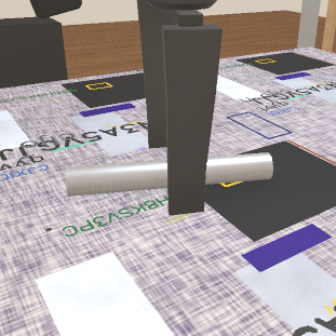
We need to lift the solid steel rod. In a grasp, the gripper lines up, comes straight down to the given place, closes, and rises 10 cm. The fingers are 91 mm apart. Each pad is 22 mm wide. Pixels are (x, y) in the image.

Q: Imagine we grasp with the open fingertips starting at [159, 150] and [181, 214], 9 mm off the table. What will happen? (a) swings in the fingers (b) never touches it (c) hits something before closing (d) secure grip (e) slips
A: d
